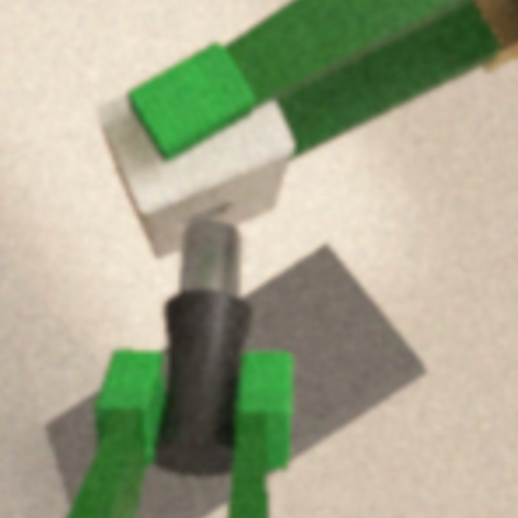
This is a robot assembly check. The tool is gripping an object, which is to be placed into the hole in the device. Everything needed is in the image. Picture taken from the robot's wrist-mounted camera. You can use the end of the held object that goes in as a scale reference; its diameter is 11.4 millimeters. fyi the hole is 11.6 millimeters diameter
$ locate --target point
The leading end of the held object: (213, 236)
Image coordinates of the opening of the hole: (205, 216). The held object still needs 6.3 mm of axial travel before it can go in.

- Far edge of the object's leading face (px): (214, 251)
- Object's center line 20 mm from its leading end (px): (206, 331)
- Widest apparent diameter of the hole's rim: 59 px
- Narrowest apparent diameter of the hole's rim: 11 px
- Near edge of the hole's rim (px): (202, 211)
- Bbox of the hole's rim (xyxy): [178, 203, 231, 229]
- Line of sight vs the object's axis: 57.3°
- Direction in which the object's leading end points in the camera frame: [0.02, -0.90, 0.43]
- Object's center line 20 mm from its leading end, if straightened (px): (257, 334)
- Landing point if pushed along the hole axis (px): (199, 205)
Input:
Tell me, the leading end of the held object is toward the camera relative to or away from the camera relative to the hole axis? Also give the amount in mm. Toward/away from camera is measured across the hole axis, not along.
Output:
Can't tell exactly from this view: probably between 17.0 mm toward and 1.0 mm toward. I'd look again from closer, or from another side.
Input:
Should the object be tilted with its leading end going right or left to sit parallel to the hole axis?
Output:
Left
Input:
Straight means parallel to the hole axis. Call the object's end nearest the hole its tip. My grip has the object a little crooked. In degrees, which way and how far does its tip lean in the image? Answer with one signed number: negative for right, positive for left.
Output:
-23.6°
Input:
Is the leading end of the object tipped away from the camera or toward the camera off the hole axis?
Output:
Away
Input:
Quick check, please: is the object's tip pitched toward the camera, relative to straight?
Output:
No
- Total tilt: 35.0°
